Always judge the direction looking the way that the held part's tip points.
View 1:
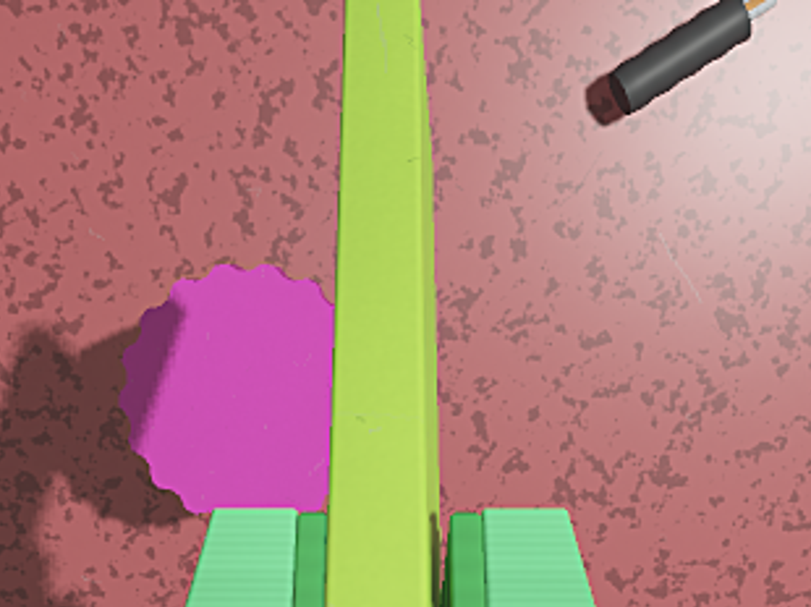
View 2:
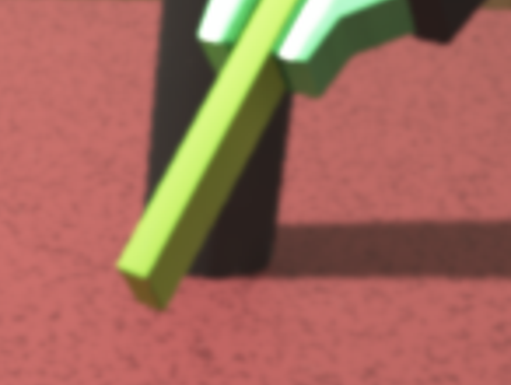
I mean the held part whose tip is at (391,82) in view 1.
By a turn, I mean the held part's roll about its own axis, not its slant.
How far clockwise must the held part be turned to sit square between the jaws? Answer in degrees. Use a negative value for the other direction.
6
